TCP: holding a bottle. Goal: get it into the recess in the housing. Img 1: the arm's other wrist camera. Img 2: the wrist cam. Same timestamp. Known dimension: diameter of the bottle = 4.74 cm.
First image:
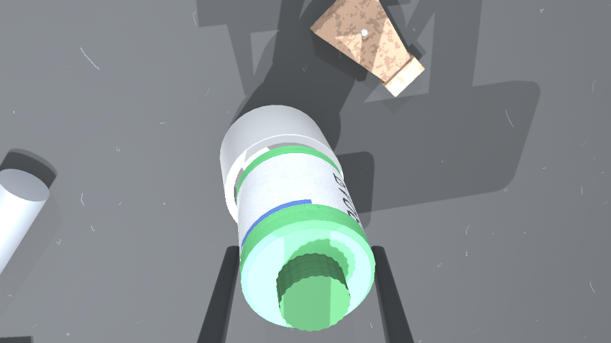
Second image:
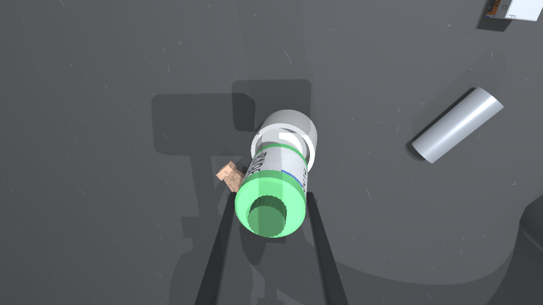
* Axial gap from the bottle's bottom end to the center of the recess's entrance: 14 mm
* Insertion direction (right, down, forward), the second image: [0.19, -0.42, 0.88]
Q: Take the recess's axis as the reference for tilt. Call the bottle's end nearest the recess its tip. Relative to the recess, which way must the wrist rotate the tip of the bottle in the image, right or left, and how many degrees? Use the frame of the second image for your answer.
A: Right, 3 degrees
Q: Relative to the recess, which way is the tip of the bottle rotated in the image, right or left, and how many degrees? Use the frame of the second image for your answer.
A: Left, 3 degrees
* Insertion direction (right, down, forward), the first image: [-0.19, -0.44, 0.88]
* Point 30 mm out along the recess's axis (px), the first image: (297, 223)
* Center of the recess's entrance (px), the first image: (285, 190)
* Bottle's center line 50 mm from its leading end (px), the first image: (305, 260)
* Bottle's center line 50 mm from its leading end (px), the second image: (271, 201)
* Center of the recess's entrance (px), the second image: (282, 154)
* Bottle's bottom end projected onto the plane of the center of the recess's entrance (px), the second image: (282, 160)
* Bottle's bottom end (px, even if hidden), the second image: (279, 168)
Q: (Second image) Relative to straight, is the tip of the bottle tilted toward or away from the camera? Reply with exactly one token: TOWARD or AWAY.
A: AWAY
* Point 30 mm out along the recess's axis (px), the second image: (275, 170)
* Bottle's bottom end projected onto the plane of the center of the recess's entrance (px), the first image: (284, 177)
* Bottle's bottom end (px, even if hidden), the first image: (290, 191)
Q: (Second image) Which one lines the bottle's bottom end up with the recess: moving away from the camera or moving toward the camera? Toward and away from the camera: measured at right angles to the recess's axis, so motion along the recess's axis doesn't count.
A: Toward
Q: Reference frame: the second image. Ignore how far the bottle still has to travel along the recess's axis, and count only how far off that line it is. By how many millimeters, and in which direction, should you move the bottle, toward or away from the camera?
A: 6 mm toward the camera
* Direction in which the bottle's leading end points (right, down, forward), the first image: [-0.14, -0.47, 0.87]
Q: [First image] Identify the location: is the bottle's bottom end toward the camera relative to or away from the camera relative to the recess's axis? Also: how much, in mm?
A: Toward, 6 mm
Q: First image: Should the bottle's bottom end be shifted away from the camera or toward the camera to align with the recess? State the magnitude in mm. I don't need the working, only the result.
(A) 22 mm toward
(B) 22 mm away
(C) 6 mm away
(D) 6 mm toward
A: C
